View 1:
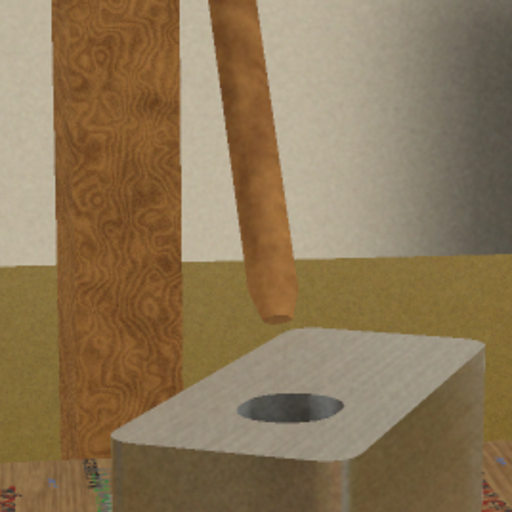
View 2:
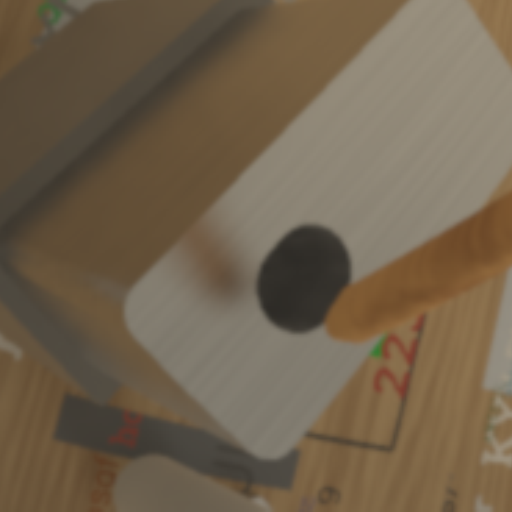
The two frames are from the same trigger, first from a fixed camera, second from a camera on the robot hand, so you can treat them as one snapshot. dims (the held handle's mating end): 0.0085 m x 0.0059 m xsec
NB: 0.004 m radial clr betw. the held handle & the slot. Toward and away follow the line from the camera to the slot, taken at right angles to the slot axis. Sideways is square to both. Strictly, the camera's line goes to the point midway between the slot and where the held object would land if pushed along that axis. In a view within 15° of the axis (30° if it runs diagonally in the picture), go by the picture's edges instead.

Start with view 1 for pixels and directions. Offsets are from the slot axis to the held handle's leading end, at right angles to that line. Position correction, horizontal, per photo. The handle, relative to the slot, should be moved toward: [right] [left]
Right
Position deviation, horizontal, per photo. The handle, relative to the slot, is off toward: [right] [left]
Left
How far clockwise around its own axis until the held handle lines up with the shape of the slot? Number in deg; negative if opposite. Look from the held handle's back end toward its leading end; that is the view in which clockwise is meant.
+4
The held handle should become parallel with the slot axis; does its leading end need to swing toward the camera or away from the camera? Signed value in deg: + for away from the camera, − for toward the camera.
+25
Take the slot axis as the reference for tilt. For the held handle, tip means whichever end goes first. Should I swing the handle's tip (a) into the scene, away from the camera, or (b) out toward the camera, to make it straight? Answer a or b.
a
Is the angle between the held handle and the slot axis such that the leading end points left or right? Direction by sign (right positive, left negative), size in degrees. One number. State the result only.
+8
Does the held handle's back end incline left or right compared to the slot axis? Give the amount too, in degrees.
left, 8 deg
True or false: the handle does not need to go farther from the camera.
False
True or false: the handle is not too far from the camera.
True
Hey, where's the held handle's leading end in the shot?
(277,319)
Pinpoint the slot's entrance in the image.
(290,407)
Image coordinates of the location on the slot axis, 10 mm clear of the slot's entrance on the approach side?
(290,335)
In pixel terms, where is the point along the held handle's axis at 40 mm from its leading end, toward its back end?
(238,40)
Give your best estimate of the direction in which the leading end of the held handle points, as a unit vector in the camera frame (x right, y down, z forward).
[0.15, 0.96, -0.25]
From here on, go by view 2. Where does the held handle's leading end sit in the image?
(338,323)
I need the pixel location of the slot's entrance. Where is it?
(305,278)
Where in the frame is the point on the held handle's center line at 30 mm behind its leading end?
(496,237)
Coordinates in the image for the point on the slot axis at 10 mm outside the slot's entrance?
(347,288)
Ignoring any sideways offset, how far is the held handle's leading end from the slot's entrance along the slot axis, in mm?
13 mm
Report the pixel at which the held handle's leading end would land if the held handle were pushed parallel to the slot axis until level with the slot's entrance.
(281,307)
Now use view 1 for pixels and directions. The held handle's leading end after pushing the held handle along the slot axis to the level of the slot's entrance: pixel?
(277,417)
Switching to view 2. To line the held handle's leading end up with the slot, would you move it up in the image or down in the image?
up
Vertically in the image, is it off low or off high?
Low
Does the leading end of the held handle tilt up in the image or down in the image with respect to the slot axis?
down
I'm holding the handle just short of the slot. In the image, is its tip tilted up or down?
Down
